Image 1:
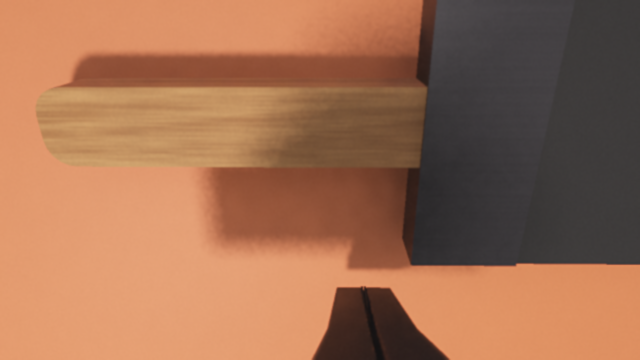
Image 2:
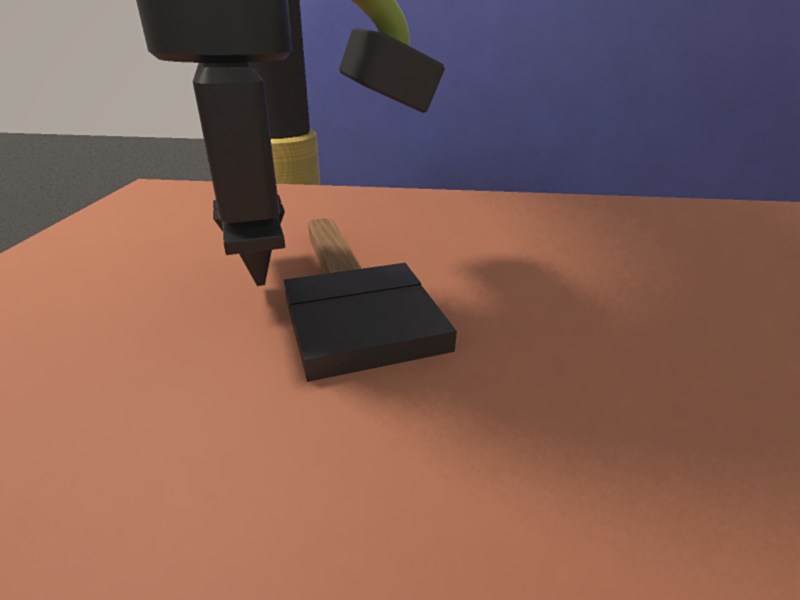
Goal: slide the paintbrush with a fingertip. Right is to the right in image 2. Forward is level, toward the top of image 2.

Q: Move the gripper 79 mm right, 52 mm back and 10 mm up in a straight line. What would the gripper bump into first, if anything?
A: The paintbrush
